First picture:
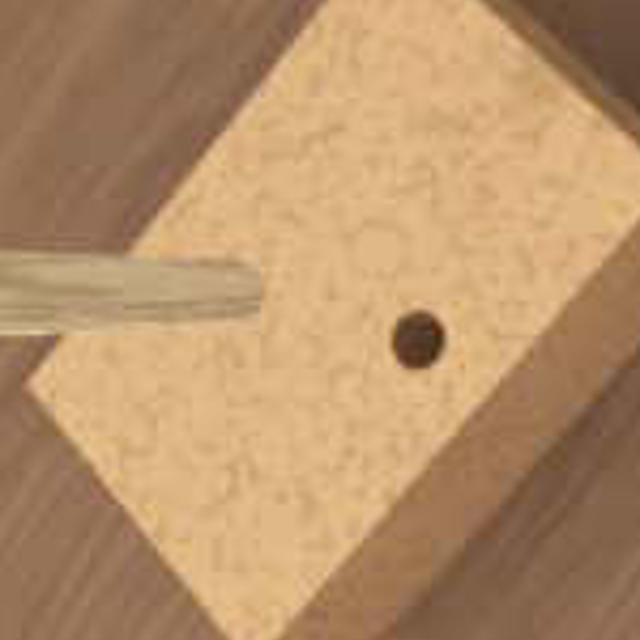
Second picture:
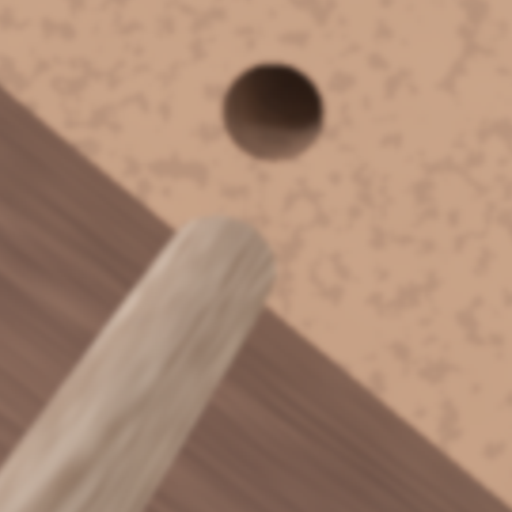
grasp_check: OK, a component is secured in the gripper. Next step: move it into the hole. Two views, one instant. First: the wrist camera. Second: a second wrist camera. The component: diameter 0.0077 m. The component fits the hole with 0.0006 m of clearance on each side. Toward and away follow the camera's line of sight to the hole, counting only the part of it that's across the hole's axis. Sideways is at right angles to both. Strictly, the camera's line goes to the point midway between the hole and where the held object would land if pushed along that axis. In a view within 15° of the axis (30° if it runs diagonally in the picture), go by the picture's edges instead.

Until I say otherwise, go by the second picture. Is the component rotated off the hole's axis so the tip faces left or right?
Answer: right
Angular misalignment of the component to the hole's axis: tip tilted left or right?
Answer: right
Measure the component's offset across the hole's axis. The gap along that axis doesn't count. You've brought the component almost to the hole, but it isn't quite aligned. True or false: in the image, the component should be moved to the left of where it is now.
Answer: True
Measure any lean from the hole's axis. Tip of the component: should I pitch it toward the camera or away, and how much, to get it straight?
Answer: Away, 7°
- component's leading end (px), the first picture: (234, 293)
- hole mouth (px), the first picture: (417, 340)
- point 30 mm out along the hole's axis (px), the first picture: (301, 326)
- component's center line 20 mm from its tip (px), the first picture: (132, 293)
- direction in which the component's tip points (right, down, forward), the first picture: [0.29, 0.00, 0.96]
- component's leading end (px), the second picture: (220, 268)
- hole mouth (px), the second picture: (273, 112)
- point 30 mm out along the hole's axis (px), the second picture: (215, 204)
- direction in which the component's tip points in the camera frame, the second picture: [0.04, -0.24, 0.97]
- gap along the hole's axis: 45 mm
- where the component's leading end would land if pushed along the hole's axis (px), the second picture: (306, 117)
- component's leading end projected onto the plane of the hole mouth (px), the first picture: (421, 320)
